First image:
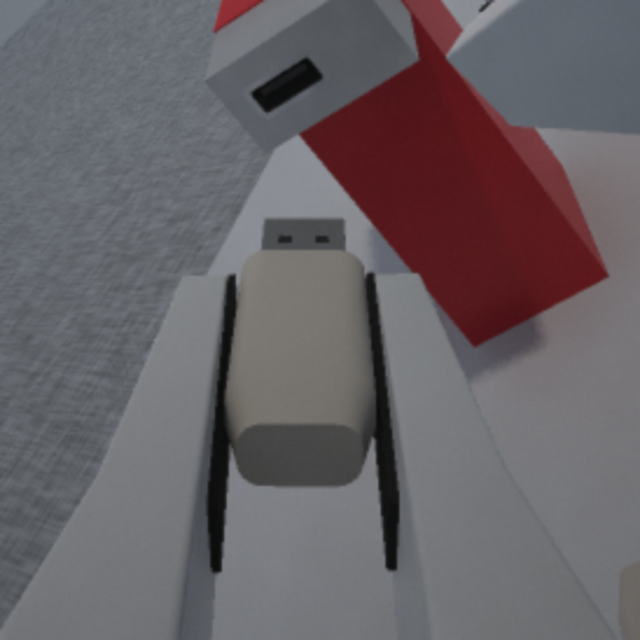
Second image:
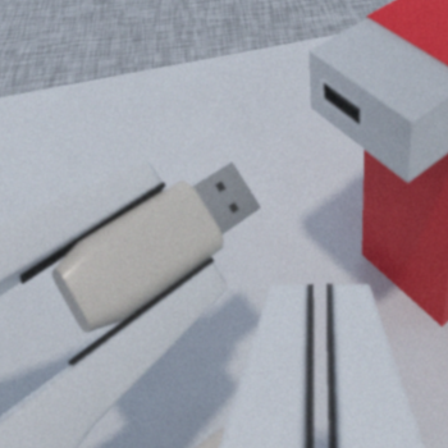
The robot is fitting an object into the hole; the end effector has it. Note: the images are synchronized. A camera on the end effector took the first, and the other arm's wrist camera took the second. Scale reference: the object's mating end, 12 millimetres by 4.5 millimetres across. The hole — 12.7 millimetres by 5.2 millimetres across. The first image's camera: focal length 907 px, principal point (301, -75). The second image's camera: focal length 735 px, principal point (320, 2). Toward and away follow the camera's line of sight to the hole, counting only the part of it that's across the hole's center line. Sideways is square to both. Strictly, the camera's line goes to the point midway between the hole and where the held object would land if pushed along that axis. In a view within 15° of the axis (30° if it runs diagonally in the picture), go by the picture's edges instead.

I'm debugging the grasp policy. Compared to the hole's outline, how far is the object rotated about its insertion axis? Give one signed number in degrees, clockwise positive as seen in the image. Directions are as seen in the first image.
35.5°
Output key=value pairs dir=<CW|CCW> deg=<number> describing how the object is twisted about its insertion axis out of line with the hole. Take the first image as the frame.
dir=CW deg=35.5
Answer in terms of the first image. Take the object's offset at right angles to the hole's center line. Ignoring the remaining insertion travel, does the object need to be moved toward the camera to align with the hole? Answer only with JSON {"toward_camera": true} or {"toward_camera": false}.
{"toward_camera": true}
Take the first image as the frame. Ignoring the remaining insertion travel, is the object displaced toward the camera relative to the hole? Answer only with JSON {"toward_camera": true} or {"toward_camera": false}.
{"toward_camera": false}
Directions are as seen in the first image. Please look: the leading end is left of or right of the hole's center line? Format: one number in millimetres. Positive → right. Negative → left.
4.2
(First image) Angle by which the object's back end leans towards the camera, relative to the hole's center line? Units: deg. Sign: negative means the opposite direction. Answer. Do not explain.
6.3
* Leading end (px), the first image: (304, 231)
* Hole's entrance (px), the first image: (286, 85)
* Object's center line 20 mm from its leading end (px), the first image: (302, 317)
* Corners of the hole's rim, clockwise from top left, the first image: (249, 92), (307, 55), (324, 77), (266, 114)
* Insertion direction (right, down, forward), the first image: [0.03, -0.33, 0.94]
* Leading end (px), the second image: (243, 186)
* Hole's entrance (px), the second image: (341, 103)
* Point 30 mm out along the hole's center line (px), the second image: (237, 167)
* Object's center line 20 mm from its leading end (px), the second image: (169, 235)
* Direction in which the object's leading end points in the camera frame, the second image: [0.70, -0.35, 0.63]
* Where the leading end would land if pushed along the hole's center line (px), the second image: (335, 127)
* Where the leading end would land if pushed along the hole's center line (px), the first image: (307, 130)
